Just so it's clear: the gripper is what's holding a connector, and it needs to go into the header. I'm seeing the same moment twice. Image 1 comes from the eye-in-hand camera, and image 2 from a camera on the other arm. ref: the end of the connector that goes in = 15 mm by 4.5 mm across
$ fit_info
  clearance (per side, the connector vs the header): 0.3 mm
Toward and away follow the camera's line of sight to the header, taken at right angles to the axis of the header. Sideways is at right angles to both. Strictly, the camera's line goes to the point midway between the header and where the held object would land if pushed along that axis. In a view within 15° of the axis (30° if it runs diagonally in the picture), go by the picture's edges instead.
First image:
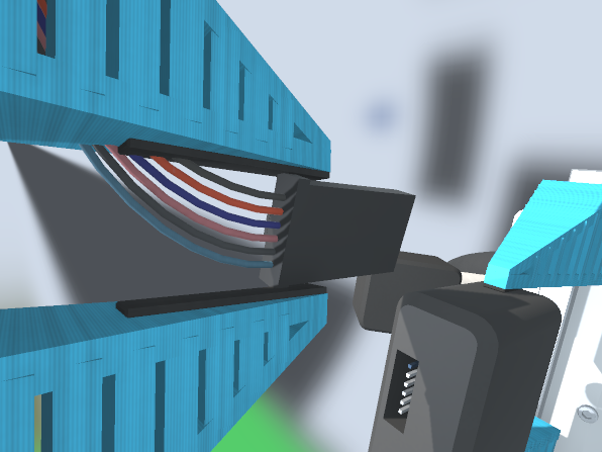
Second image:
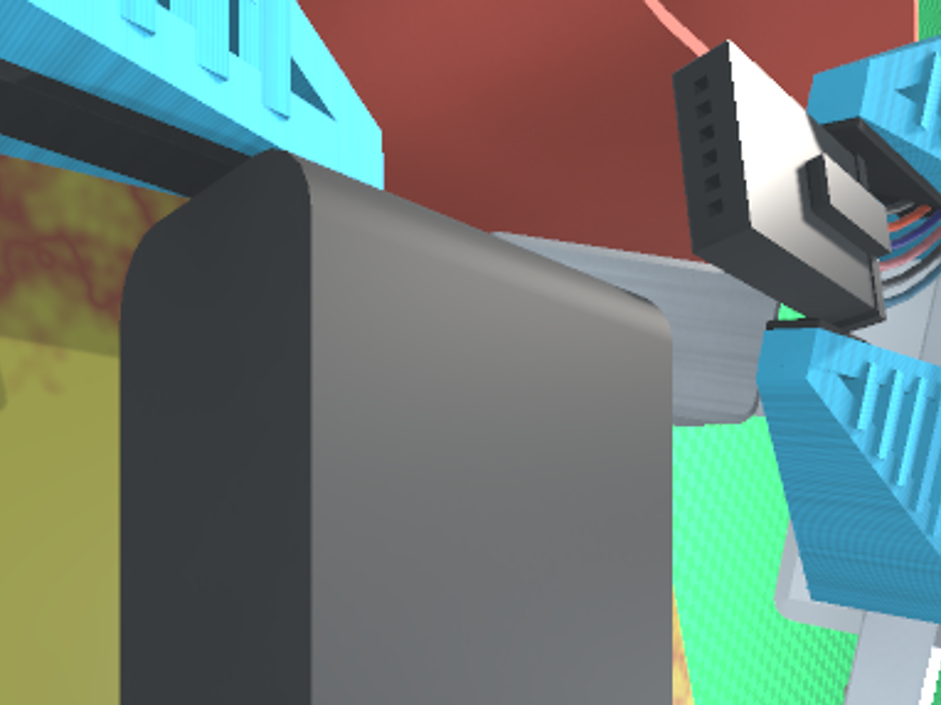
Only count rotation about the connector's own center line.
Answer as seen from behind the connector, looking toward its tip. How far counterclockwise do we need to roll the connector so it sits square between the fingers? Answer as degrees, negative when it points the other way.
18

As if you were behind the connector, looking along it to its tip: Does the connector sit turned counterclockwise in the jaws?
no

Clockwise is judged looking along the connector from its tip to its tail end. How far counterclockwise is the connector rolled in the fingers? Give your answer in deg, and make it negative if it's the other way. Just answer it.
18

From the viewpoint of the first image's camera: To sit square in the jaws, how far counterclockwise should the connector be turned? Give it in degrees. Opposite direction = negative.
18

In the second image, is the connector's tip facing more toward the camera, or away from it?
toward
